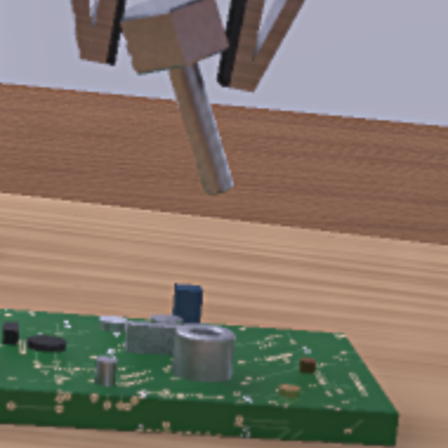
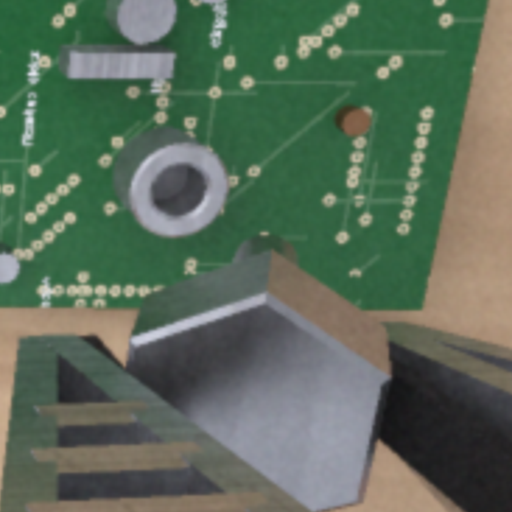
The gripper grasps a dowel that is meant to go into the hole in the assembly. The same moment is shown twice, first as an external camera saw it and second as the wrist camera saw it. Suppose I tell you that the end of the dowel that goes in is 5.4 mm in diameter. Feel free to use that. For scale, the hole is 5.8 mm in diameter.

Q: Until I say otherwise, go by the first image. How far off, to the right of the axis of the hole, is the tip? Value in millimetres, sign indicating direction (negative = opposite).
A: 0
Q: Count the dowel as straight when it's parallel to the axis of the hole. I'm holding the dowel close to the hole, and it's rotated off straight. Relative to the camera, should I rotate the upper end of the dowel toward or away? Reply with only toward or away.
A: away
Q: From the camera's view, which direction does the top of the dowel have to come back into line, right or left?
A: Right
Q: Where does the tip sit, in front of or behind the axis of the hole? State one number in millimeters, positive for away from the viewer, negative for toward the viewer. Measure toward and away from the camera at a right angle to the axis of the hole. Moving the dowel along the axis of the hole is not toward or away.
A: +1
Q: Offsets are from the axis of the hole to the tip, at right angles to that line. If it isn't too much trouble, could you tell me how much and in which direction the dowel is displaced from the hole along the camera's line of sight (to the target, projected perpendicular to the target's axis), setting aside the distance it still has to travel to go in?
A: 1 mm away from the camera
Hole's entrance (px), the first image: (205, 330)
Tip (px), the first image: (219, 190)
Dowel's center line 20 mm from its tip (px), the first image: (186, 78)
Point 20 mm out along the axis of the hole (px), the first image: (216, 219)
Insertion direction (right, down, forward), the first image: [-0.13, 0.95, 0.28]
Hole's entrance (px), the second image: (180, 192)
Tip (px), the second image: (266, 261)
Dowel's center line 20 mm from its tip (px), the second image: (254, 347)
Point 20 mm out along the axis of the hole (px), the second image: (244, 250)
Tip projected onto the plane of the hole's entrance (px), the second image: (182, 186)
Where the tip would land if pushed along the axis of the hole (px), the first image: (206, 330)
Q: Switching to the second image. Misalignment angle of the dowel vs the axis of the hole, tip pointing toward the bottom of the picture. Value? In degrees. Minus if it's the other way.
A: -2
